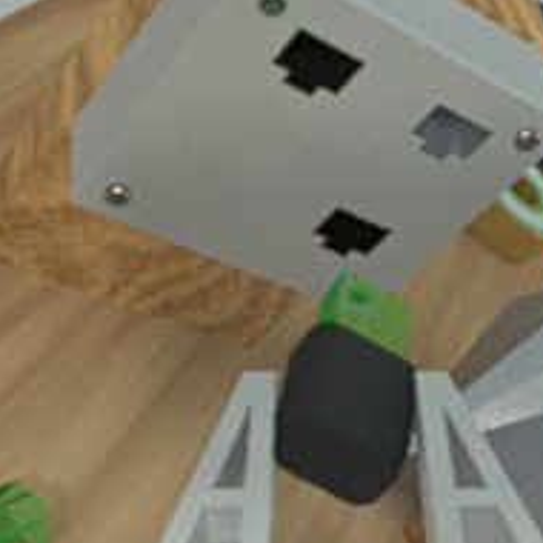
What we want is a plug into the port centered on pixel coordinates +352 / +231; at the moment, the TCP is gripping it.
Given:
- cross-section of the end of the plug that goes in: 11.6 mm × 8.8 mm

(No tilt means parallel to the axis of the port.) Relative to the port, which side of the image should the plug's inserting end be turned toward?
Left

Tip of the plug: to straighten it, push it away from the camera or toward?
Toward

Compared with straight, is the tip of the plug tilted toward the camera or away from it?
The tip is tilted 15° away from the camera.

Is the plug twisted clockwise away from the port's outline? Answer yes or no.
No

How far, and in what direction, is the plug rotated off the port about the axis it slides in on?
7 degrees counterclockwise

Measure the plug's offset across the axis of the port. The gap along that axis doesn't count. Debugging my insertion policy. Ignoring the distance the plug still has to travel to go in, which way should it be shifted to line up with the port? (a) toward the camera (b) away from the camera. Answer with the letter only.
b

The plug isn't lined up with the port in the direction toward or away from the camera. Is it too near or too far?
Too near

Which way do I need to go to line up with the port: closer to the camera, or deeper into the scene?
Deeper into the scene.
